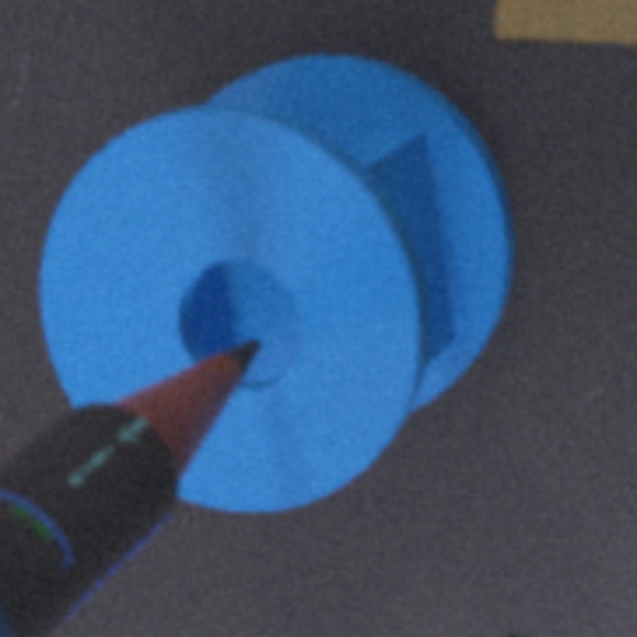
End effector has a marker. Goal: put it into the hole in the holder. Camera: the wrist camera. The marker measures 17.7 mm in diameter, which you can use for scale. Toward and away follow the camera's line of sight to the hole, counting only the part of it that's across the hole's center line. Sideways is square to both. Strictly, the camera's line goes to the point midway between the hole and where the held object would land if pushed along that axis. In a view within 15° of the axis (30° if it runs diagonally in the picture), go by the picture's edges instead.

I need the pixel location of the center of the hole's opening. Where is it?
(238, 326)
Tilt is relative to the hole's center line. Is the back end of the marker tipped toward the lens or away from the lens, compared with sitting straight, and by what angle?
Away from the lens, 3°
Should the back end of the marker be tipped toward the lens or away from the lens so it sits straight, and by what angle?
Toward the lens, 3°
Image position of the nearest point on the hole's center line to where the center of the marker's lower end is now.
(234, 329)
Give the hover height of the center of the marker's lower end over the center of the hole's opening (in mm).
1.4 mm
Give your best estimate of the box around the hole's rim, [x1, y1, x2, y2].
[178, 260, 302, 390]
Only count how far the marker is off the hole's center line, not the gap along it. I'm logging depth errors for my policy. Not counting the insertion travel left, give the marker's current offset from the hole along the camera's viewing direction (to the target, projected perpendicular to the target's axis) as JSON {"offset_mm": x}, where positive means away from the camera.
{"offset_mm": -1.2}
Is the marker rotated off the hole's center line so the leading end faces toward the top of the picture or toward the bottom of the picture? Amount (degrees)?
Up, 3 degrees
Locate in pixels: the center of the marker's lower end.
(255, 344)
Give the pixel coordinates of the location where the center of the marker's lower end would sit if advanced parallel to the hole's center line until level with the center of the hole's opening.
(259, 341)
